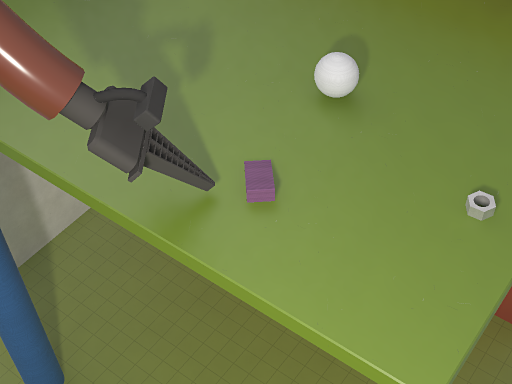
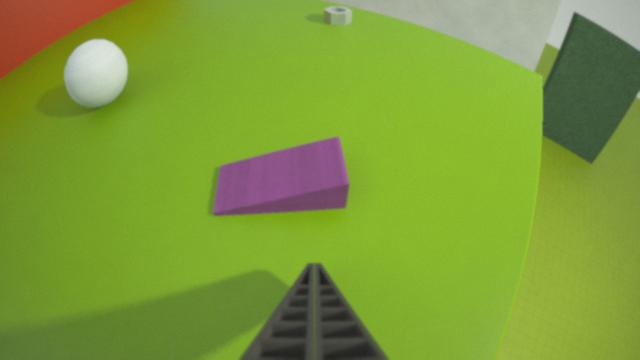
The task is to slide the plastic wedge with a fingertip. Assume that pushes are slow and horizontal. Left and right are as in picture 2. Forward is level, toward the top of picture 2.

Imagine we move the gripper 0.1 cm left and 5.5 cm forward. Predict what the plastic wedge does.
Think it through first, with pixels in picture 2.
The push goes from [314, 279] to [314, 186].
In picture 2, it goes mostly up.
The center of mass is at [294, 178].
The push's line passes right of the center of mass.
Pushing up, right of the center of mass, turns it counterclockwise.
Answer: It slides, and turns counterclockwise by about 15° (seen from above).
